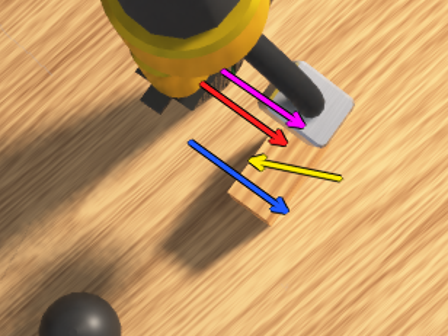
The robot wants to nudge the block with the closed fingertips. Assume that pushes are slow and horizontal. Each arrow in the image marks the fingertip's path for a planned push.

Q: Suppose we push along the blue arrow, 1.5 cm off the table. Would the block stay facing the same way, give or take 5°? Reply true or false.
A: false
